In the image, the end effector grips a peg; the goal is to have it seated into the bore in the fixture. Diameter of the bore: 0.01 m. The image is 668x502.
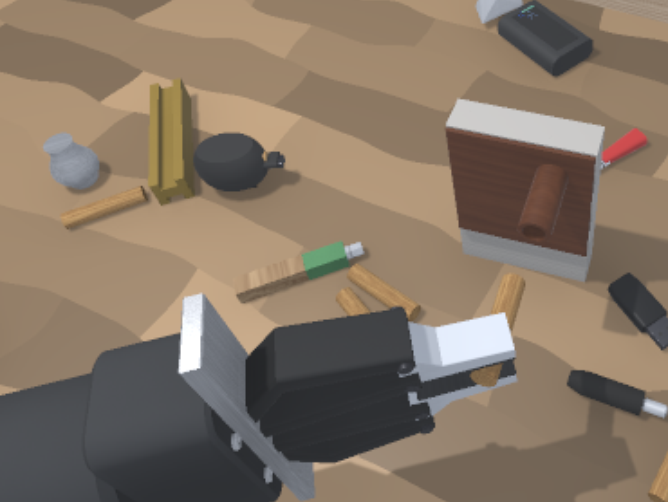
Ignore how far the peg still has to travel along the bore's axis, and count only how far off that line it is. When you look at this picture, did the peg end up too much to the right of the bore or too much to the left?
left

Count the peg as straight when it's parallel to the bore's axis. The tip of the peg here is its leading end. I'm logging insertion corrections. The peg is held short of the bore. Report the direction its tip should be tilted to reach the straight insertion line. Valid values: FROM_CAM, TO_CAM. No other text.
TO_CAM
